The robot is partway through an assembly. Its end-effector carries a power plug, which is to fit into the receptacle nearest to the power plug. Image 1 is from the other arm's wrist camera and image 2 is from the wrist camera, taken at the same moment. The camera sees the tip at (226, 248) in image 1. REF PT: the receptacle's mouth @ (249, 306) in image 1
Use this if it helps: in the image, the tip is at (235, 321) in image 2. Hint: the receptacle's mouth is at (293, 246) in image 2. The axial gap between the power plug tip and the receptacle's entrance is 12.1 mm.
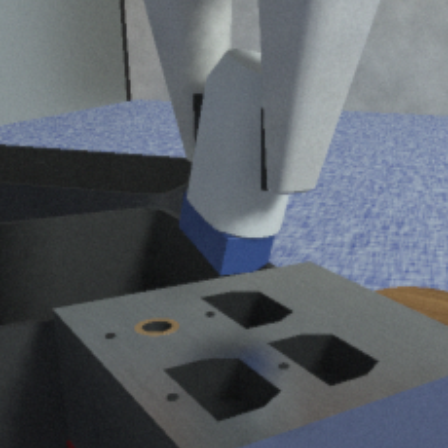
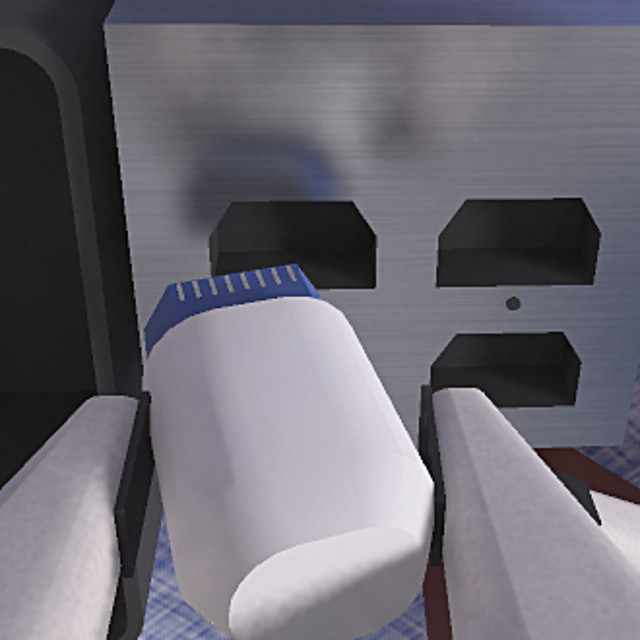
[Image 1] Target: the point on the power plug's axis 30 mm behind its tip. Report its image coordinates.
(253, 117)
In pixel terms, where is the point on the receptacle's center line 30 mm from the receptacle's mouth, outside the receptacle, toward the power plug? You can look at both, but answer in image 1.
(248, 171)
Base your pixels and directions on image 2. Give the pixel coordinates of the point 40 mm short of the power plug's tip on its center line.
(328, 586)
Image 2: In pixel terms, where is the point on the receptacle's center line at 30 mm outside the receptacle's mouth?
(285, 417)
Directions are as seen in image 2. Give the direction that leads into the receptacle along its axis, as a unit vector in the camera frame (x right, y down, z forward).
[-0.07, -0.47, 0.88]
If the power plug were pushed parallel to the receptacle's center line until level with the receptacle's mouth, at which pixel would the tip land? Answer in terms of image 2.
(243, 261)
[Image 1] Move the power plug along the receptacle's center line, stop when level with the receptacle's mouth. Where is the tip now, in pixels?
(227, 299)
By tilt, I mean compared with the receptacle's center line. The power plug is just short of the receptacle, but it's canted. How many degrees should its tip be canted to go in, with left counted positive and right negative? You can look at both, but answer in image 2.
-15°
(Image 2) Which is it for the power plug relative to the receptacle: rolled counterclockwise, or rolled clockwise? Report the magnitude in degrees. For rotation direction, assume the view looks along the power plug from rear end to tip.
0°
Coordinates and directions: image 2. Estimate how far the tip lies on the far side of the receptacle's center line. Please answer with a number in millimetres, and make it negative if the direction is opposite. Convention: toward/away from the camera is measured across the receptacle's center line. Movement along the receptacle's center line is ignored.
+2.7
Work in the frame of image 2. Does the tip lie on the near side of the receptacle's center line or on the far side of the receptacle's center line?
Far side
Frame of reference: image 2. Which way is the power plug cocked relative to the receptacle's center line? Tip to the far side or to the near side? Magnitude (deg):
Far side, 6°
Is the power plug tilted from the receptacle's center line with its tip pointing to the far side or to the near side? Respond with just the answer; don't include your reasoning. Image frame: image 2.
Far side
